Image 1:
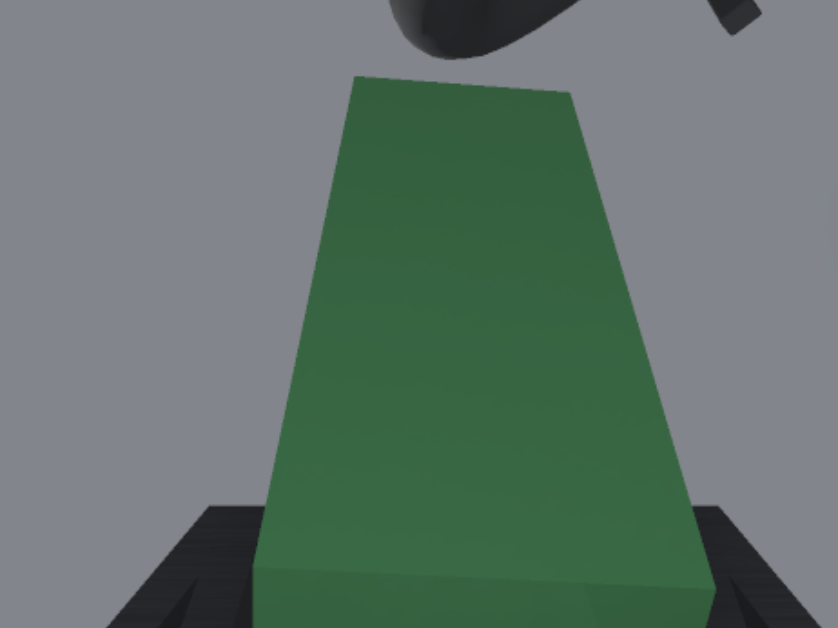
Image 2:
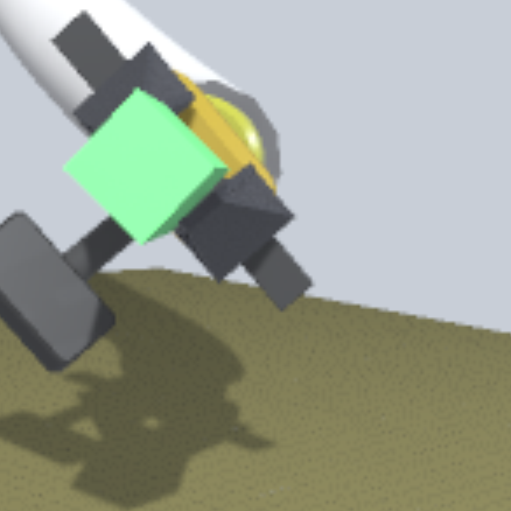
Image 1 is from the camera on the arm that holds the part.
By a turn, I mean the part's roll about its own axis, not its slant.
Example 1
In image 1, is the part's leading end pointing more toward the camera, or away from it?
away

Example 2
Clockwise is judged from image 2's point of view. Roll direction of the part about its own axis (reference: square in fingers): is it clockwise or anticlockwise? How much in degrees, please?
anticlockwise, 5.1°
